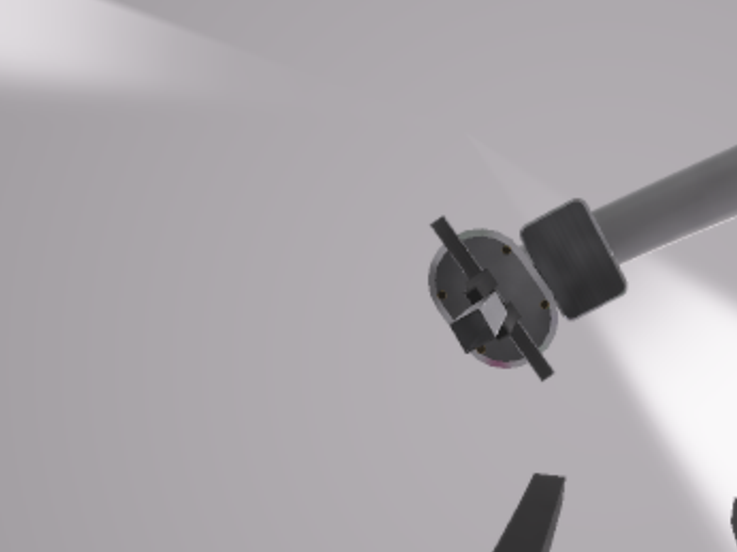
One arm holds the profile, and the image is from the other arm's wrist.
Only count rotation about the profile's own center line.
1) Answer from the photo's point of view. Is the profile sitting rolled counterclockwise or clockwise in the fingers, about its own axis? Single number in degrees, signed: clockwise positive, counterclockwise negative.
6
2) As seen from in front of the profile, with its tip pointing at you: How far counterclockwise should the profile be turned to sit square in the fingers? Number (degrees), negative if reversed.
6
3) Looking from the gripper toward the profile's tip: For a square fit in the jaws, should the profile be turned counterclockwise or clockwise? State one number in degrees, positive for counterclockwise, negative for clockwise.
-6
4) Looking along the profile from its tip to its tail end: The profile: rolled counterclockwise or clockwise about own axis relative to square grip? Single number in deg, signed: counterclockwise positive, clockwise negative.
-6
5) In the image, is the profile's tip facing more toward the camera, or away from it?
Toward
